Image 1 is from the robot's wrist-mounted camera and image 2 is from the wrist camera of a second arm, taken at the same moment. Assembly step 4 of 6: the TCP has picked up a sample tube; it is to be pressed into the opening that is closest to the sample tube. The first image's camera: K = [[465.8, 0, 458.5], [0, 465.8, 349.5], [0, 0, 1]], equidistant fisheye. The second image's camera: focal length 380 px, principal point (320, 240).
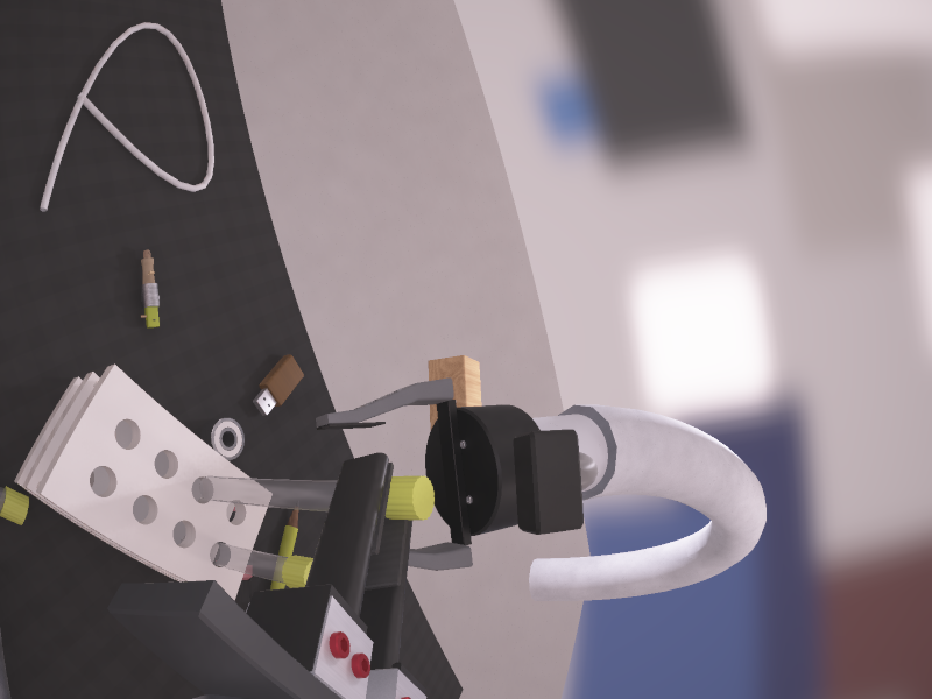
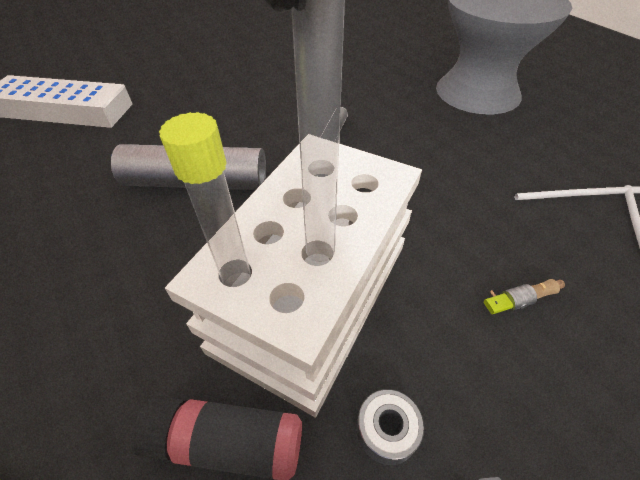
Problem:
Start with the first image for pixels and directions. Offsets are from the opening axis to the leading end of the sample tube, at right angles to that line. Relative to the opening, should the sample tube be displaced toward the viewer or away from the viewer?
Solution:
Toward the viewer

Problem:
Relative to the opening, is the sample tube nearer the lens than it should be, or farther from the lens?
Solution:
Farther

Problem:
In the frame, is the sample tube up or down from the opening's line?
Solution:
It's up from the line in the frame.

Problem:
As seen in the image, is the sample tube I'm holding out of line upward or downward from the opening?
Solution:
upward
